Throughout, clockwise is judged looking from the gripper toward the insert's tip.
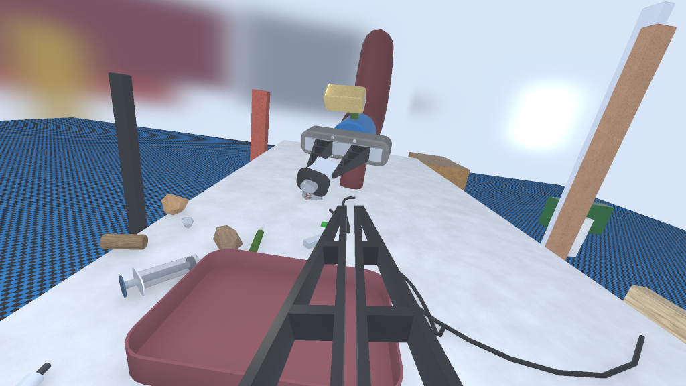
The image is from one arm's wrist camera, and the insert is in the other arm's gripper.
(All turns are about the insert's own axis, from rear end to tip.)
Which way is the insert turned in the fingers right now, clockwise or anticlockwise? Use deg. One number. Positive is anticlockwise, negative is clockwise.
+11
